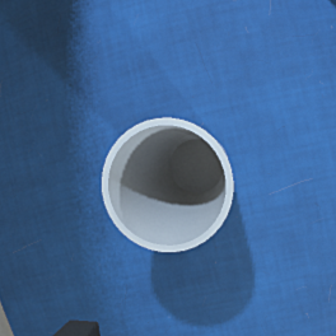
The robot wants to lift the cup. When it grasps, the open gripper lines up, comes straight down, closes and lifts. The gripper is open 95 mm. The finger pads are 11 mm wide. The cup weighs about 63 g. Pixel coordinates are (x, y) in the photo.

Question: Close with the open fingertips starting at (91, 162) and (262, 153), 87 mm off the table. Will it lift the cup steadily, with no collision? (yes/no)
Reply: yes
